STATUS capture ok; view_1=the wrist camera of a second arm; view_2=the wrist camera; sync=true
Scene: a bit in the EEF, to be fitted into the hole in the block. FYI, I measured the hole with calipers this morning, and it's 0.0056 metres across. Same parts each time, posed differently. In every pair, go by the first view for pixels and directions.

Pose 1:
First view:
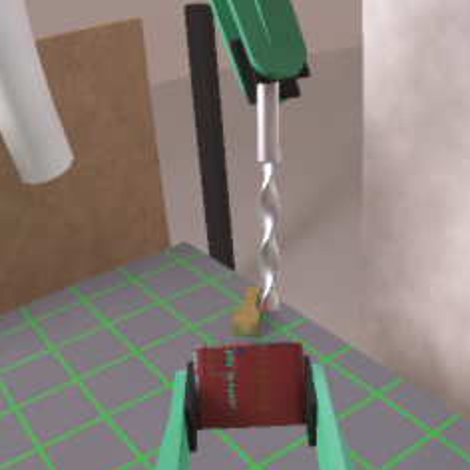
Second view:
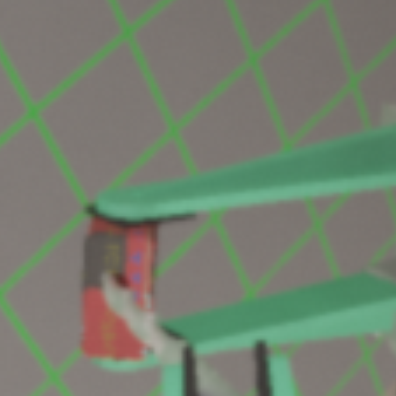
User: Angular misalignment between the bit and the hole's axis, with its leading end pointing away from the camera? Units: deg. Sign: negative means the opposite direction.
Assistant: 20
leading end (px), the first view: (269, 309)
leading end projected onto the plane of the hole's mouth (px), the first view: (271, 345)

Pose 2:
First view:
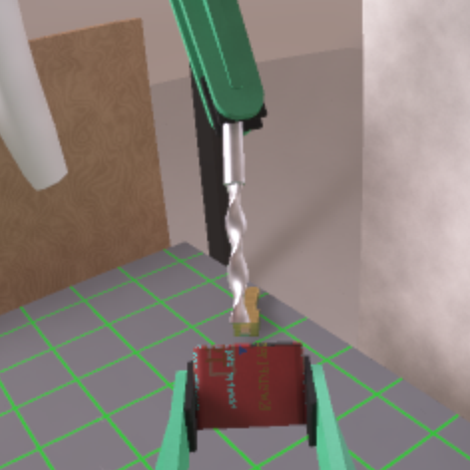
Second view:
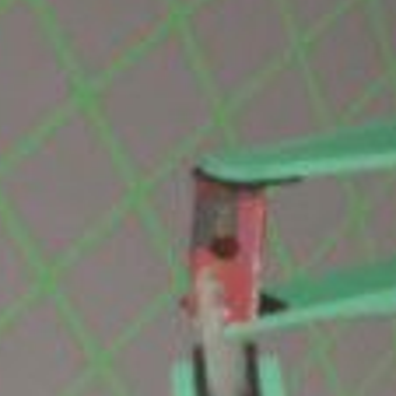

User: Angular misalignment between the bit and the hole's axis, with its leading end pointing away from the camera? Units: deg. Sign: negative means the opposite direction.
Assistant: 2
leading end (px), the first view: (239, 322)
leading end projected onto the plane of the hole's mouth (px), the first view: (241, 347)

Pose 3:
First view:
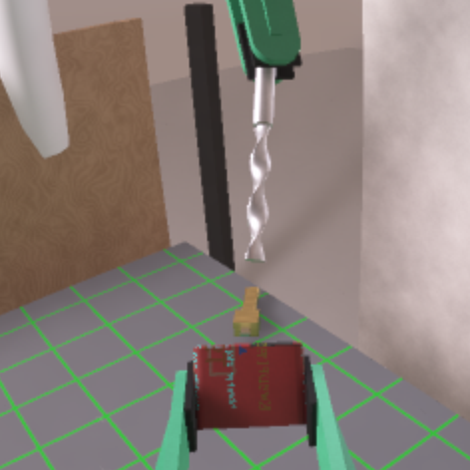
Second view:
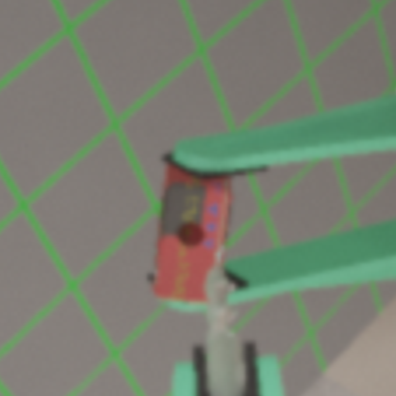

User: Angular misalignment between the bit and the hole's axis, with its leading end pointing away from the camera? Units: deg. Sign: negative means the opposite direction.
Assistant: -1
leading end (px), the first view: (255, 260)
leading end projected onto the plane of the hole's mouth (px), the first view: (259, 343)
